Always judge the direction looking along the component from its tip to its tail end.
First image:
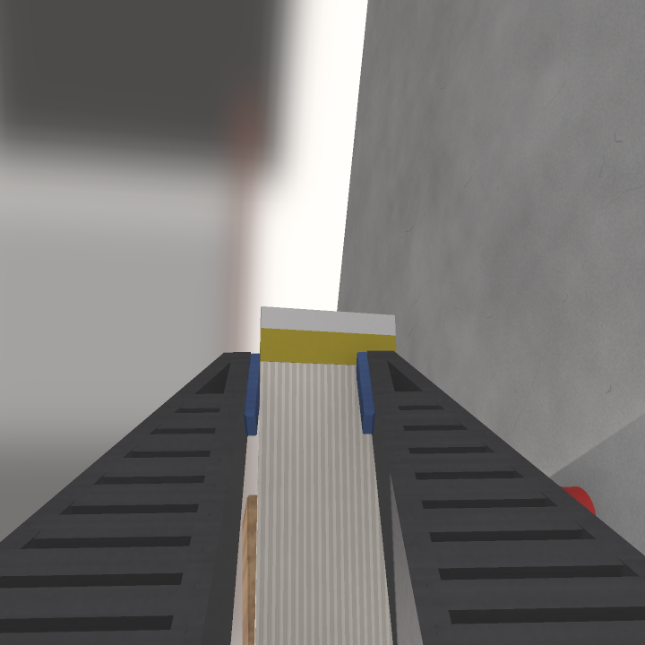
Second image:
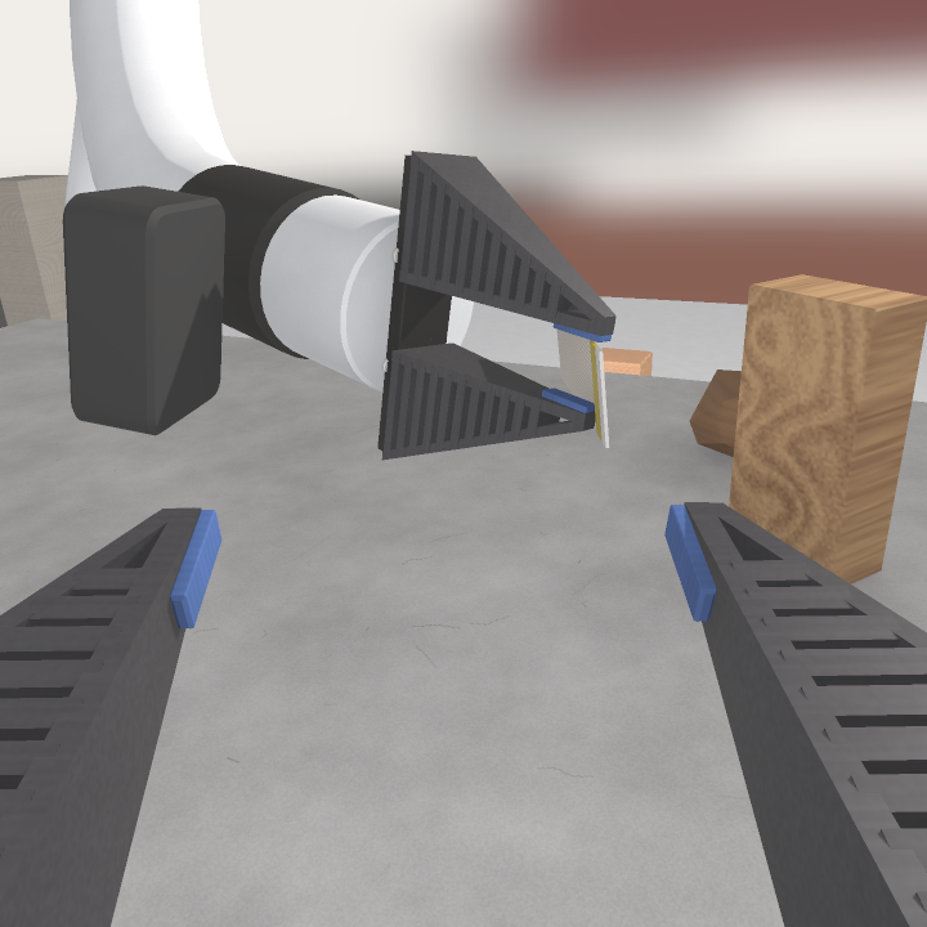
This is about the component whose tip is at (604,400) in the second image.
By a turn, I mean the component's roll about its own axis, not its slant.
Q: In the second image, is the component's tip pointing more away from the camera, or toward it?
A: Toward
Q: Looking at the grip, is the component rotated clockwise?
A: No
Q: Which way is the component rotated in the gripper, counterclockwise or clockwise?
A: Counterclockwise
